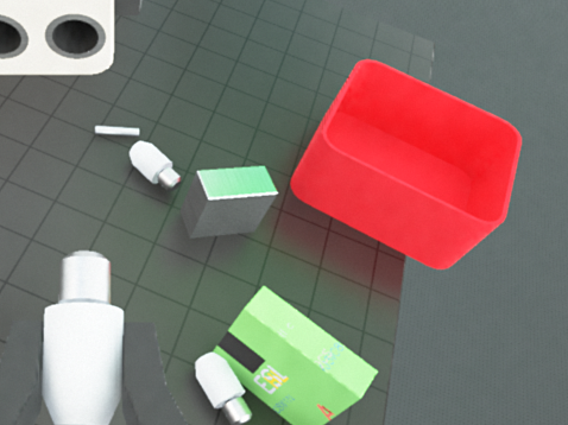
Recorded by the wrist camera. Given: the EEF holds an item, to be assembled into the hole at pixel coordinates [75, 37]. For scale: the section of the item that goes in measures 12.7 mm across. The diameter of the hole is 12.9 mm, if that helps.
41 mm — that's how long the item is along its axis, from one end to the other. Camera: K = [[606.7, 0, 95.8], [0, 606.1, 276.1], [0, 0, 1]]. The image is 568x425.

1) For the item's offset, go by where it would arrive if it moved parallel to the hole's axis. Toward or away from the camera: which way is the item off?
Away from the camera
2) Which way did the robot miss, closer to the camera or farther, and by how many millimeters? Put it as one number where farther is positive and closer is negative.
+6.5 mm
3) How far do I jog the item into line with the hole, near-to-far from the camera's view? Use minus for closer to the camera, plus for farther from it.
-6.5 mm
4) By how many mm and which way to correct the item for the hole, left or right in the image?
4.6 mm left
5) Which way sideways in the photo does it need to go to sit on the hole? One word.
left
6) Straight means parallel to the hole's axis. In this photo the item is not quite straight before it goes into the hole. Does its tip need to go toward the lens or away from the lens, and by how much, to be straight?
Away from the lens, 6°
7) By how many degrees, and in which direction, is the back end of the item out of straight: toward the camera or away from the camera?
6°, away from the camera
